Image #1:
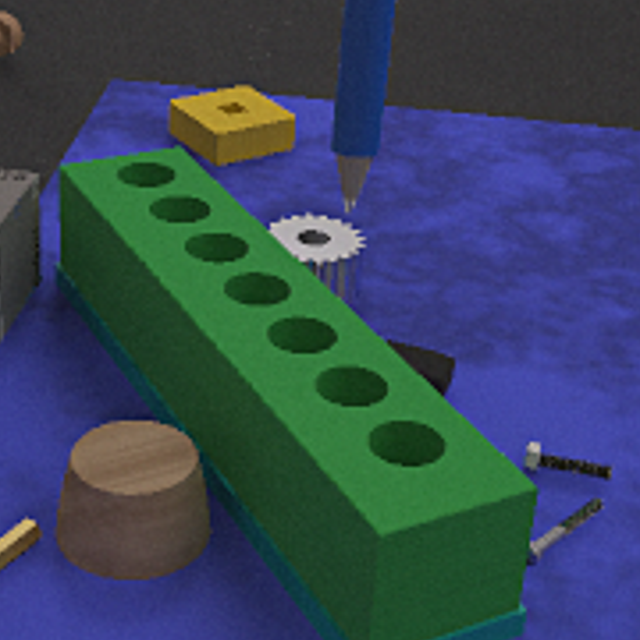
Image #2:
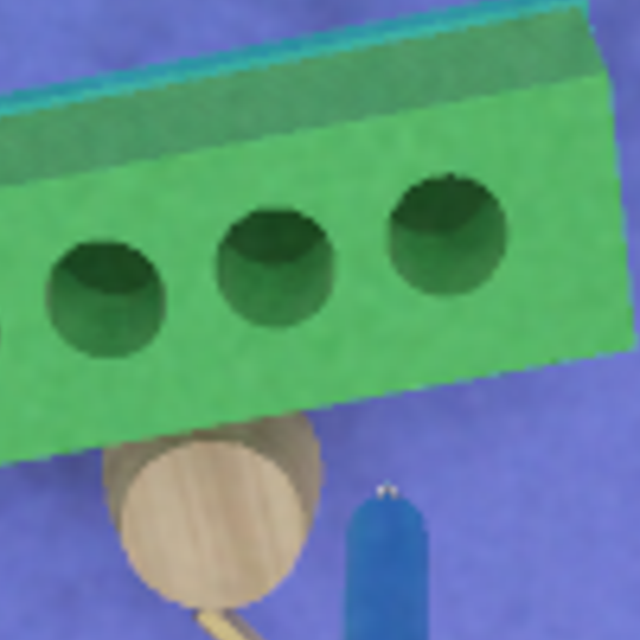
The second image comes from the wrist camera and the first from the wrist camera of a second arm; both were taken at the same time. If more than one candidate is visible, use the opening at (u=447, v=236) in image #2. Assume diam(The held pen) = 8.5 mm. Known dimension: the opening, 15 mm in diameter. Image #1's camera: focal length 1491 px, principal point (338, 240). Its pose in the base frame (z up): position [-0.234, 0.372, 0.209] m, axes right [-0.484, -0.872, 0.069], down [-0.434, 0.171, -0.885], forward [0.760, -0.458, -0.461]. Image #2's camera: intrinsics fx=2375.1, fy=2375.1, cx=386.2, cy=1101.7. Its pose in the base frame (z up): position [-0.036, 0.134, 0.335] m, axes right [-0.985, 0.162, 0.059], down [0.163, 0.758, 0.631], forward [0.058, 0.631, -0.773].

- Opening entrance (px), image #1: (406, 442)
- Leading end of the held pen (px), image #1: (348, 213)
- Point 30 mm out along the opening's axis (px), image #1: (421, 306)
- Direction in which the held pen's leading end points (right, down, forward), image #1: [-0.09, 0.92, 0.39]
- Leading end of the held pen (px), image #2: (387, 487)
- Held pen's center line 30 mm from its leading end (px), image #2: (385, 604)
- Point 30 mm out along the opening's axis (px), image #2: (468, 330)
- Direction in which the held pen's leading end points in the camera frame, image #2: [0.01, -0.60, 0.80]
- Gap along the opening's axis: 45.0 mm
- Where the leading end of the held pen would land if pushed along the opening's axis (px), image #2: (366, 331)
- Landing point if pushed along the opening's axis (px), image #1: (331, 422)

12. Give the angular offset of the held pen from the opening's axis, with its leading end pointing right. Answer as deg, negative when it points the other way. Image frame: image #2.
3

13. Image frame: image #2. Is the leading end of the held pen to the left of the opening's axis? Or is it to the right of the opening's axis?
Left

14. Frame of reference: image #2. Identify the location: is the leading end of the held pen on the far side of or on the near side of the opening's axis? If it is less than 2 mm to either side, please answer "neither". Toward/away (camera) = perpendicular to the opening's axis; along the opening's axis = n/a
Far side

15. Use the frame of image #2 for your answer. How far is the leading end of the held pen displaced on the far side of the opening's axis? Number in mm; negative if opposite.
9.6

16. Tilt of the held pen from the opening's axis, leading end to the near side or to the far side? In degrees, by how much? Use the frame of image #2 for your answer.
Far side, 3°
